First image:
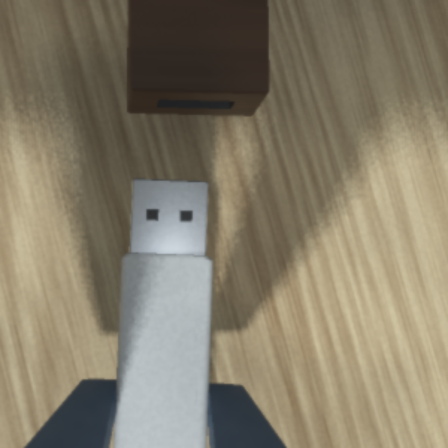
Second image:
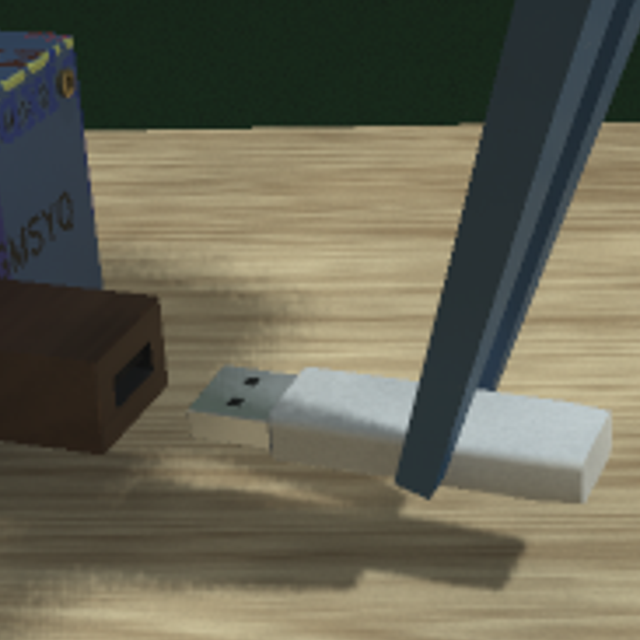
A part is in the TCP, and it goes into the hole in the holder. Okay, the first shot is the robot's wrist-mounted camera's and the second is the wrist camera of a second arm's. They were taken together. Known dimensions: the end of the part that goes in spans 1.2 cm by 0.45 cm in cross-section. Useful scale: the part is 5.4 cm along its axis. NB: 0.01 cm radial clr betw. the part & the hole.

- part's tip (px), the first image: (170,182)
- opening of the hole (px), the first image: (195,104)
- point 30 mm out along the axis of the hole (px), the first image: (196,290)
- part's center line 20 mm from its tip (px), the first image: (165,307)
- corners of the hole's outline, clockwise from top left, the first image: (158,99), (235,101), (230,109), (156,107)
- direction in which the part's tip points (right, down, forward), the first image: [0.04, -0.99, 0.11]
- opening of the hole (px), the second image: (133,374)
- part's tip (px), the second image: (207,400)
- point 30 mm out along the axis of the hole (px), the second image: (337,400)
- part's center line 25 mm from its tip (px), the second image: (380,426)
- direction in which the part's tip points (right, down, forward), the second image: [-0.92, -0.19, 0.34]
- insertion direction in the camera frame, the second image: [-0.93, -0.17, 0.31]
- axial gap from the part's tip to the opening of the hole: 12.7 mm
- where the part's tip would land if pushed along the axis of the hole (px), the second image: (121,390)
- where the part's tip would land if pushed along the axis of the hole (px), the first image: (170,104)

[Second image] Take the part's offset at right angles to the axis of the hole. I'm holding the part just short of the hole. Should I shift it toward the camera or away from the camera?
I should shift it away from the camera.

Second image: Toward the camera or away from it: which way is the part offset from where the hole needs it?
Toward

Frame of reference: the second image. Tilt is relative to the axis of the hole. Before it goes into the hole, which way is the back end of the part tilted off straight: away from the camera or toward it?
The back end is tilted 2° toward the camera.

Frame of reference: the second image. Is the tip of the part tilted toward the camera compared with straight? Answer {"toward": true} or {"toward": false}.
{"toward": false}

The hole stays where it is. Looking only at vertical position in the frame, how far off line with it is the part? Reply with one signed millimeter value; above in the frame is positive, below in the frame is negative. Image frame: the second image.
-2.2 mm

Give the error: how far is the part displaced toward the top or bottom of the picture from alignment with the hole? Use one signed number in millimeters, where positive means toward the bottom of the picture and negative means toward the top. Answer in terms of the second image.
+2.2 mm

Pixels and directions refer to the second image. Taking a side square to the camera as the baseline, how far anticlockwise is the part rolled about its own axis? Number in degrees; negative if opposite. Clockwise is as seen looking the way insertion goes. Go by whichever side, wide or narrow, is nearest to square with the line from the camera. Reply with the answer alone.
34

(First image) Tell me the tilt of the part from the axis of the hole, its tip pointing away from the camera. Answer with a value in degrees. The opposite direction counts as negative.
1
